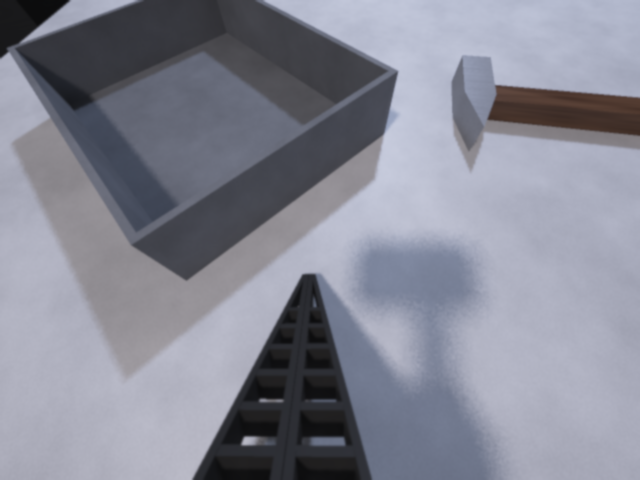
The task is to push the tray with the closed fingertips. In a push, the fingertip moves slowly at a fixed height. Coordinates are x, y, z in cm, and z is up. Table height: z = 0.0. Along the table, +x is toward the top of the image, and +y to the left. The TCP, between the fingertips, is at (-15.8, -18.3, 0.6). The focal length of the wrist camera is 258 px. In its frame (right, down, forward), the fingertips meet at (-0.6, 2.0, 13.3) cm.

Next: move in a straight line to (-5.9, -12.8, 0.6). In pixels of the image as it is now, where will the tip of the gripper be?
(232, 144)

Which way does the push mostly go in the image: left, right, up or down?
up

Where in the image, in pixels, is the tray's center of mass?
(206, 104)

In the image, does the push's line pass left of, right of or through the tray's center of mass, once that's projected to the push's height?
Through it

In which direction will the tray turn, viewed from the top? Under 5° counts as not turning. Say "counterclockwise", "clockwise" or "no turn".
no turn
